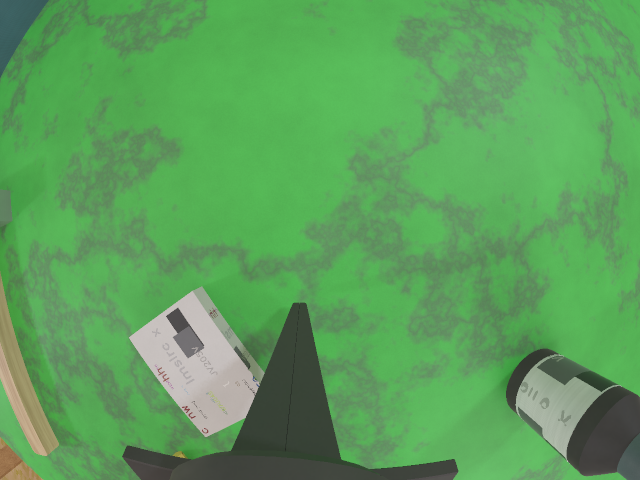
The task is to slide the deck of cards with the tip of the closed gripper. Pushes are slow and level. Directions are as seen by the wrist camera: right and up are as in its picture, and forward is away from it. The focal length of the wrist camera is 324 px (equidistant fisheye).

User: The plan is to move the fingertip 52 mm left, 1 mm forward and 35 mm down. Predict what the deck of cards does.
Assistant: It slides along with almost no turn.

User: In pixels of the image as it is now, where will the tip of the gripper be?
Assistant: (216, 357)

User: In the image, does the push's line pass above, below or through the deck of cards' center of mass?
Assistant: Through it

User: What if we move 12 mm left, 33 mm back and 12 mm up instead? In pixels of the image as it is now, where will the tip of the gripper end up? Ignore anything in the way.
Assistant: (270, 294)

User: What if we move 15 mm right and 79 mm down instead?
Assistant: (325, 422)

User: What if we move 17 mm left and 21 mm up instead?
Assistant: (269, 268)
